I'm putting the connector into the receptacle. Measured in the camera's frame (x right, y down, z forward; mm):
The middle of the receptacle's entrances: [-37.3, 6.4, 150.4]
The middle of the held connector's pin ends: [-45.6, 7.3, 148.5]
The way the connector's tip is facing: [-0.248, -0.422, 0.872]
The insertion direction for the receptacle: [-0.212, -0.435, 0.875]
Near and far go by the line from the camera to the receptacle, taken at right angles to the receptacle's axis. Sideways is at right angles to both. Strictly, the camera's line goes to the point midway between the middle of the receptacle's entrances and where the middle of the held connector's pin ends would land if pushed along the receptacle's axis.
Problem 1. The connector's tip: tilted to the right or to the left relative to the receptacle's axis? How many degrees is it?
left, 2 deg

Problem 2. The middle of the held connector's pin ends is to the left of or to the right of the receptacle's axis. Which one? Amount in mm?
left, 8.5 mm

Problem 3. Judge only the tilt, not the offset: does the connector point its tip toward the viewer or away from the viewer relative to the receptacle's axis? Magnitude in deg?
away, 1 deg
